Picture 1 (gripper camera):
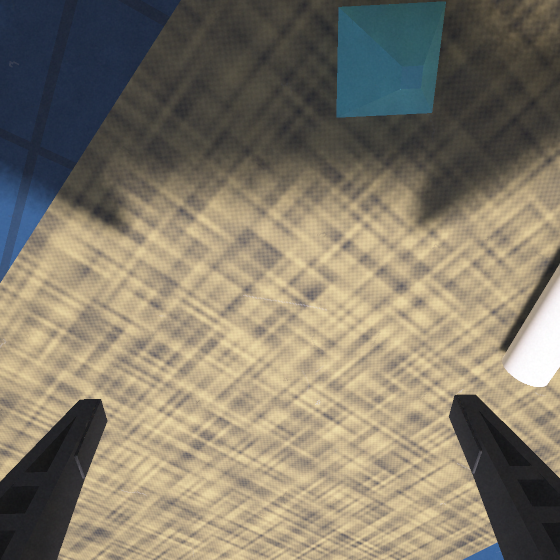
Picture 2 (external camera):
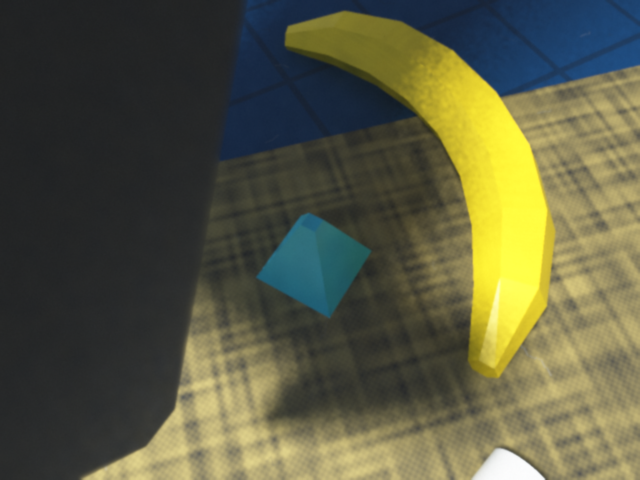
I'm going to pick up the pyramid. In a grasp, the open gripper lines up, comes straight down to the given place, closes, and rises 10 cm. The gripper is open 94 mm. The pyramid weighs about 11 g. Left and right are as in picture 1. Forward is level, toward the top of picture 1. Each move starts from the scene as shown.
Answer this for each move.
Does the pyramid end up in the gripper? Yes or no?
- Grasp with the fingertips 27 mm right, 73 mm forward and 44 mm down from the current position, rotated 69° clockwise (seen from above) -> No
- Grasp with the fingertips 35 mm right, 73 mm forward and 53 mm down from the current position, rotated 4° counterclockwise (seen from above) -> Yes
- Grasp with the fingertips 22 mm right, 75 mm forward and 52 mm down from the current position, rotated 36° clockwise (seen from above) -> No
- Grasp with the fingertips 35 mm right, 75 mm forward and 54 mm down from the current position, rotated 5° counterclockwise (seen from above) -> Yes
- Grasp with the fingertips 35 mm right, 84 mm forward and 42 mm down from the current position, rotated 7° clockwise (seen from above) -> No
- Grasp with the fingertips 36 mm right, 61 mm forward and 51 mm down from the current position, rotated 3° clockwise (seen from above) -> No
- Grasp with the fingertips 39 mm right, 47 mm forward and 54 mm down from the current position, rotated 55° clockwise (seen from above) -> No
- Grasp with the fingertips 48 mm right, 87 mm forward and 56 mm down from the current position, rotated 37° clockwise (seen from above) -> No
